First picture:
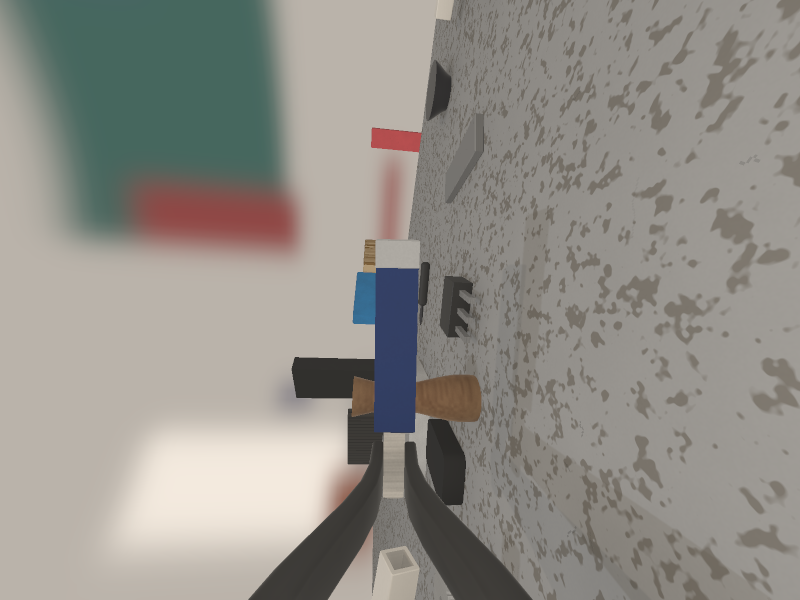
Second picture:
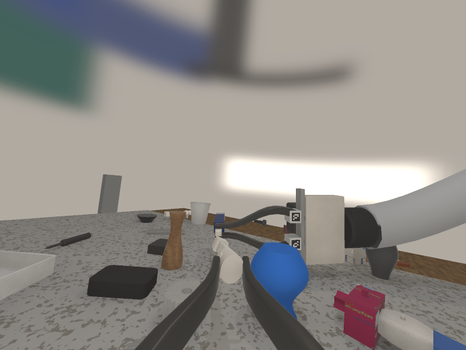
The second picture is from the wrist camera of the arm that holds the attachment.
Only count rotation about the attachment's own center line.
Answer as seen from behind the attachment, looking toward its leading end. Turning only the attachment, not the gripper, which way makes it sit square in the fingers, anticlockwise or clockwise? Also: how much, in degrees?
24 degrees anticlockwise
